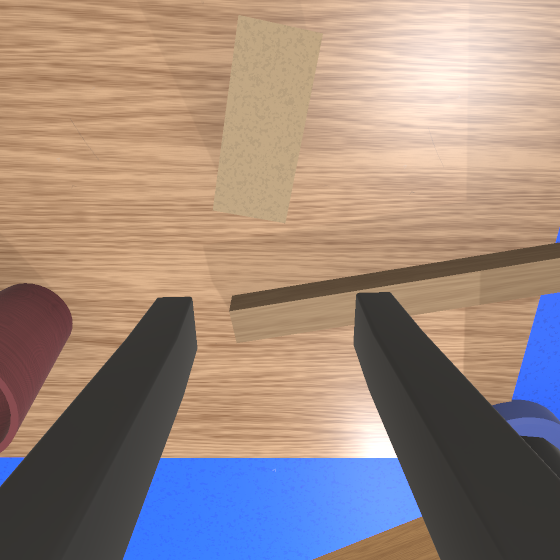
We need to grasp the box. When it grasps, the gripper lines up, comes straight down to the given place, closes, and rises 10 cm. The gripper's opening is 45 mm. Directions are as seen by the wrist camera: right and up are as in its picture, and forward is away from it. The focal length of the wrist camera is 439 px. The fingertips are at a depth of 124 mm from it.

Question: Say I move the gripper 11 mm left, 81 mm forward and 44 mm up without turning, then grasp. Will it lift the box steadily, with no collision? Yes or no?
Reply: Yes

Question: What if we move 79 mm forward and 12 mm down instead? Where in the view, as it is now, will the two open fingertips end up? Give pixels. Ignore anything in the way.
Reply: (228, 332) and (325, 329)

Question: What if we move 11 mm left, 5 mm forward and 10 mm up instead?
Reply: (161, 288) and (315, 285)
